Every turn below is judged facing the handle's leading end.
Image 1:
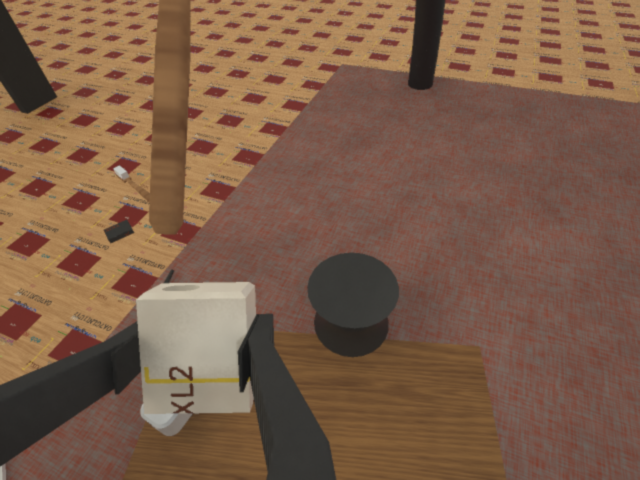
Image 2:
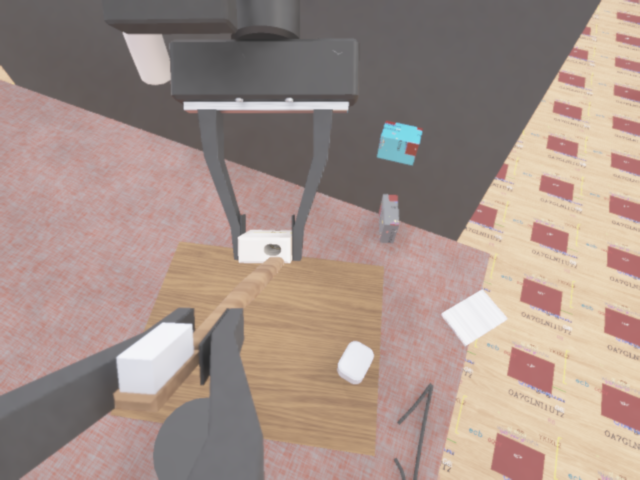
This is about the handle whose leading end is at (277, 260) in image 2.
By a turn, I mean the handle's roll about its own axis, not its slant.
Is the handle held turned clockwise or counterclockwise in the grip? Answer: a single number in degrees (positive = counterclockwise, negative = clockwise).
0
